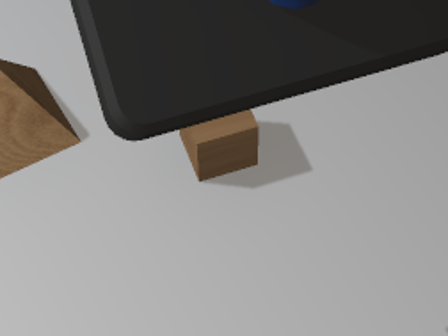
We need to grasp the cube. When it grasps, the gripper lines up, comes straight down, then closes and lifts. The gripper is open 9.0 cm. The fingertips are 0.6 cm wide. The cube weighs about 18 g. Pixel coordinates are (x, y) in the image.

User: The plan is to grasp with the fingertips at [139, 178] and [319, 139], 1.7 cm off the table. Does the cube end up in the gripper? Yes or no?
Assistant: No
